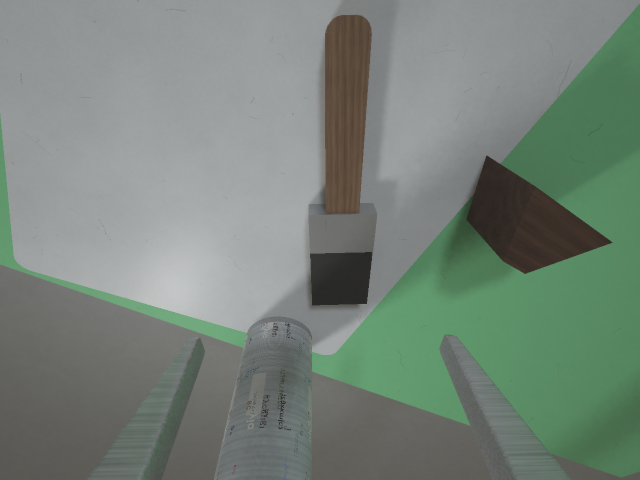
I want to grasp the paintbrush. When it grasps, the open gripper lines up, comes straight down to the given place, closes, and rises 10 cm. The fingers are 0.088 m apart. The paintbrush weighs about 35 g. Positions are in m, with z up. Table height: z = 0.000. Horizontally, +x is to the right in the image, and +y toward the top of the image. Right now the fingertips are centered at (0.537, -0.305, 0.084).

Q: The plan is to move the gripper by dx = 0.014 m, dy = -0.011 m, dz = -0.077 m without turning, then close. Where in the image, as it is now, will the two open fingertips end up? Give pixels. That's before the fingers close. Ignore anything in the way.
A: (269, 245) and (413, 245)

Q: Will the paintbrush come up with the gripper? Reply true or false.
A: true

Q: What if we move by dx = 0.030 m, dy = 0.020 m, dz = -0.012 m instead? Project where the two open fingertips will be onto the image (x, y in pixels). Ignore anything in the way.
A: (285, 279) and (523, 278)

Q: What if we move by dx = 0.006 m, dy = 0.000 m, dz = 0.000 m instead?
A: (218, 344) and (457, 341)

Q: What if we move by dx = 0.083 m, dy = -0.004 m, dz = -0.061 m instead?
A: (391, 251) and (548, 250)

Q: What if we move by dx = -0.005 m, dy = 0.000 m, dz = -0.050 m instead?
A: (223, 259) and (395, 258)
